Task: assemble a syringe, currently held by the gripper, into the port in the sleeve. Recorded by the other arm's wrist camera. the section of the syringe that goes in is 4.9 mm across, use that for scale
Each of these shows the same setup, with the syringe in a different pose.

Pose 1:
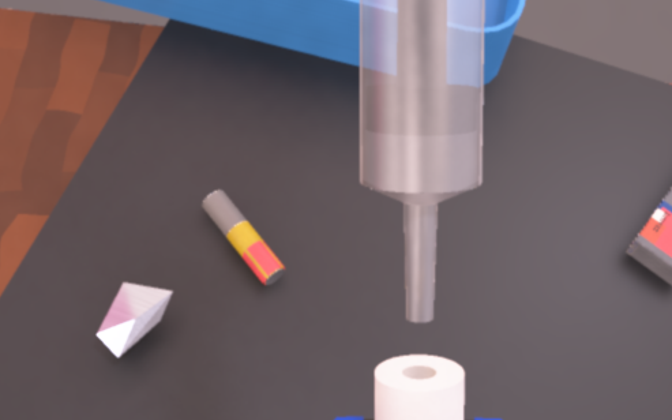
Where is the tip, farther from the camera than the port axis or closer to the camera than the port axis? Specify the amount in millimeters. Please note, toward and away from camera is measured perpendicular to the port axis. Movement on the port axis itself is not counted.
0.0 mm
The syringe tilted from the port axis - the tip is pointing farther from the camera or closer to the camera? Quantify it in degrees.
0°
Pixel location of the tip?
(419, 318)
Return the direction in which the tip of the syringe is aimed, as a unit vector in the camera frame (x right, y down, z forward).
[-0.01, 0.99, 0.13]

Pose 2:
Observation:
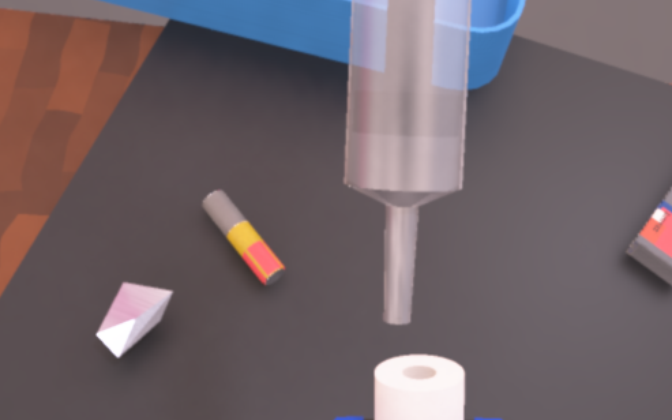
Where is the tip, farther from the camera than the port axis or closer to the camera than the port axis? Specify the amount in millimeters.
Farther, 1.9 mm
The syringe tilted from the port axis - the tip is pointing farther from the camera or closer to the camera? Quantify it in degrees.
Closer, 5°
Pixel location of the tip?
(396, 320)
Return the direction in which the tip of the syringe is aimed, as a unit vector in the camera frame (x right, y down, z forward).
[-0.05, 1.00, 0.05]

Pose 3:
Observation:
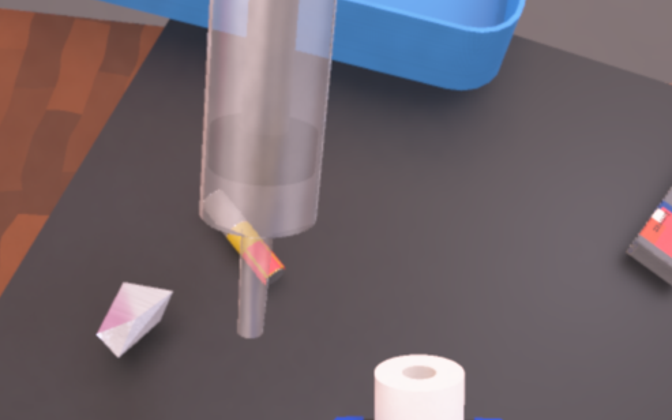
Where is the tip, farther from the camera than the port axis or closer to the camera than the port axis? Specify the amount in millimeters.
Farther, 12.0 mm
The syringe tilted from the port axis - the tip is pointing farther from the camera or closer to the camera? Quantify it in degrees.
Farther, 10°
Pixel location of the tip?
(250, 331)
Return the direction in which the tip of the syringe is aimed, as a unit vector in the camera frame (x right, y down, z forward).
[-0.12, 0.95, 0.30]

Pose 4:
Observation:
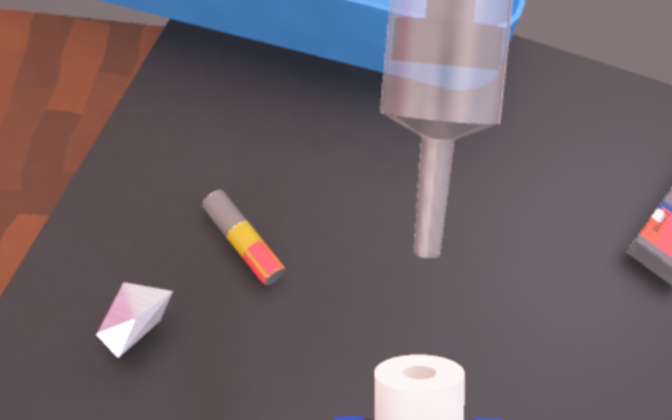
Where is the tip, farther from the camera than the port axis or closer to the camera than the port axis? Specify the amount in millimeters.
Farther, 1.6 mm
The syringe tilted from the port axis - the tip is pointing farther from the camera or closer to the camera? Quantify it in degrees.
Closer, 3°
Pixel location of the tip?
(426, 254)
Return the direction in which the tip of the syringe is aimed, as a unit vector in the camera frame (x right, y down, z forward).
[-0.09, 0.99, 0.09]
